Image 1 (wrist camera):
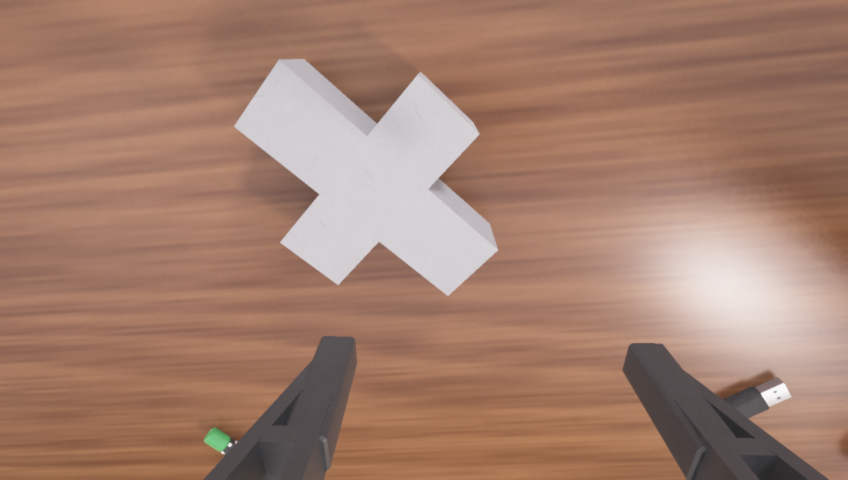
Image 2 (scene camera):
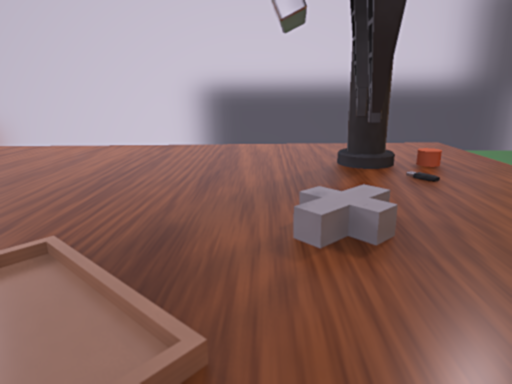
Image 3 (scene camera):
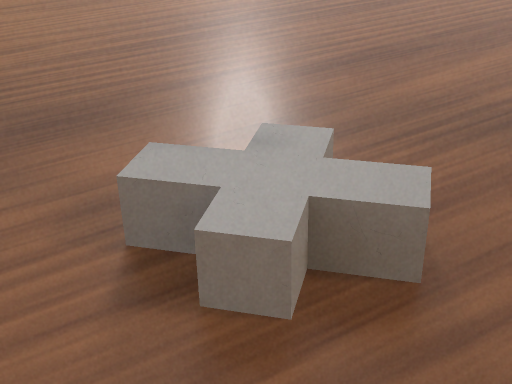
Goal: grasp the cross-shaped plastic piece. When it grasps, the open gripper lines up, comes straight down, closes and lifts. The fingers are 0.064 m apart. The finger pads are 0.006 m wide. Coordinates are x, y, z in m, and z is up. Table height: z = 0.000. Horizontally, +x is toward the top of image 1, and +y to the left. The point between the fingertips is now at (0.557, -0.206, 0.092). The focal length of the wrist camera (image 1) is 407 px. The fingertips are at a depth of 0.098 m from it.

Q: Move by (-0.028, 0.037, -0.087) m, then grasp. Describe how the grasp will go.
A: A finger catches its edge, and pushes it aside.

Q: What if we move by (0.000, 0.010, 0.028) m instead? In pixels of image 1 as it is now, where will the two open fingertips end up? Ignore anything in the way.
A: (275, 451) and (634, 461)

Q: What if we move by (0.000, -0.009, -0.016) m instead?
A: (397, 313) and (631, 318)

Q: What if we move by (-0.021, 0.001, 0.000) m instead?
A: (357, 414) and (602, 421)
